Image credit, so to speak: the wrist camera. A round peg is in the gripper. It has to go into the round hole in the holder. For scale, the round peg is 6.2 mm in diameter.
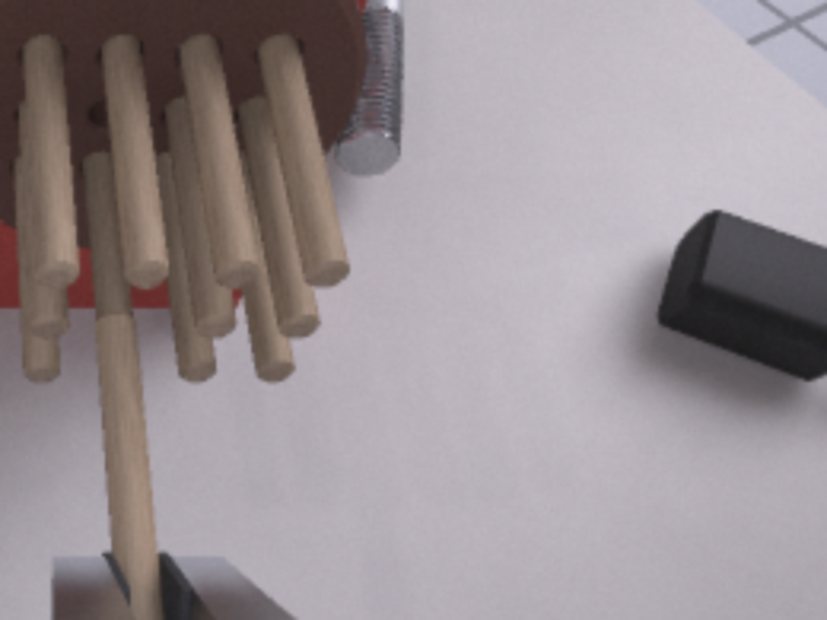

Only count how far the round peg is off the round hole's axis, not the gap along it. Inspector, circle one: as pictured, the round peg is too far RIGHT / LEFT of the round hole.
Left
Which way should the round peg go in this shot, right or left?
It should go right.
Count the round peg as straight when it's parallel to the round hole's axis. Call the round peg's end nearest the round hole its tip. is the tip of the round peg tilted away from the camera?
no
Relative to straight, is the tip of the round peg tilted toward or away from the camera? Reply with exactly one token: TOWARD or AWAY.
TOWARD
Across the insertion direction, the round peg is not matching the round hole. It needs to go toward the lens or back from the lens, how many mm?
Back from the lens, 2.0 mm.
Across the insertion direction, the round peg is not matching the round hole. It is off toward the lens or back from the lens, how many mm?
Toward the lens, 2.0 mm.
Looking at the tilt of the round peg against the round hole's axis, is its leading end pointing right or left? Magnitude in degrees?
Right, 1 deg
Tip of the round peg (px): (115, 319)
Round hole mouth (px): (109, 115)
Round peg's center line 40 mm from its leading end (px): (136, 571)
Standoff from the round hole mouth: 44.5 mm
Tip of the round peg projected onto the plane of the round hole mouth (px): (94, 108)
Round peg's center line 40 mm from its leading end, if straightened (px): (139, 564)
